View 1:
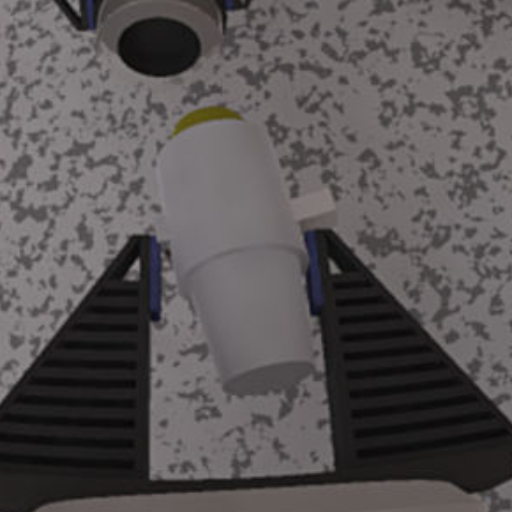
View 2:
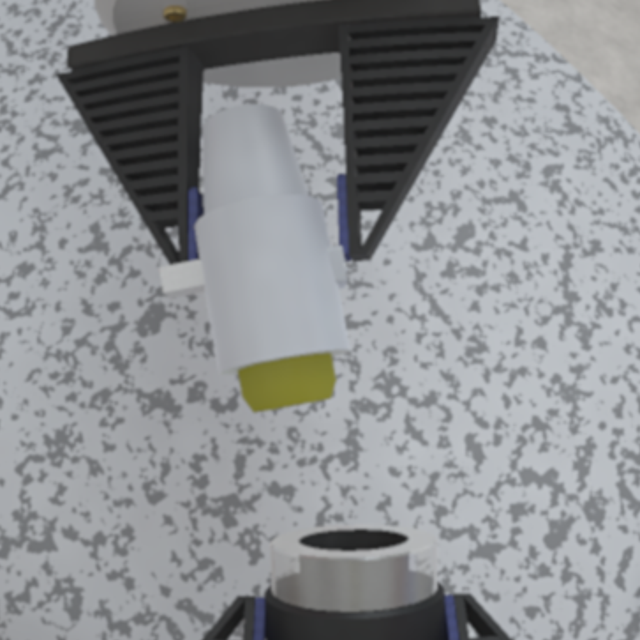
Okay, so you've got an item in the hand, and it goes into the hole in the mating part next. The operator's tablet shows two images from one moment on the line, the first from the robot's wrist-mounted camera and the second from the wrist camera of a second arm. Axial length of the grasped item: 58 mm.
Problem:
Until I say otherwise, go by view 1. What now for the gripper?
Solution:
Tilt the item's back end 9 deg to the left, pivoting on its tip. Shift the item 11.1 mm to the left. Then push it straight in.
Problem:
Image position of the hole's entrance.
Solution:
(159, 48)
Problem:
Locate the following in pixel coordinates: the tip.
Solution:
(207, 129)
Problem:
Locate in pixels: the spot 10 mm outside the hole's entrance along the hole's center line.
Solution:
(158, 78)
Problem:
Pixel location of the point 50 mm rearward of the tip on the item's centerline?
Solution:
(259, 340)
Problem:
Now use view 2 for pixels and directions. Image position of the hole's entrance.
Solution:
(353, 539)
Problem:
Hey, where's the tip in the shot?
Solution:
(292, 405)
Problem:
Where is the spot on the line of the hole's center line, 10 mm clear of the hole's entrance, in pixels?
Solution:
(352, 486)
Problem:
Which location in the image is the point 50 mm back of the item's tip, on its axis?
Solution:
(248, 156)
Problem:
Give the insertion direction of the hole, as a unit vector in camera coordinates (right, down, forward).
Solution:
[0.03, 1.00, 0.00]
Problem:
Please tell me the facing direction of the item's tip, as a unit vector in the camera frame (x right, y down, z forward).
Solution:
[0.18, 0.98, -0.02]
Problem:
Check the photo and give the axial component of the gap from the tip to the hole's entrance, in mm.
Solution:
25.3 mm
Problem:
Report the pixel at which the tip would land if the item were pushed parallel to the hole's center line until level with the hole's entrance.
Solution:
(296, 538)
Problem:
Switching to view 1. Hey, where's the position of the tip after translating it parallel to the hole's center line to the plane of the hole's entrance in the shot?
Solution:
(204, 48)
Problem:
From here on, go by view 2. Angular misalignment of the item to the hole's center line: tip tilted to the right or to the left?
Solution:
right
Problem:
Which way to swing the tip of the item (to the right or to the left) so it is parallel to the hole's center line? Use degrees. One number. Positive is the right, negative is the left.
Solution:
-9
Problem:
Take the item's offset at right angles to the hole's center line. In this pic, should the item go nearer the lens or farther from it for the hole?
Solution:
Nearer
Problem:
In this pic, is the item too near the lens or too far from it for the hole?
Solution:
Too far
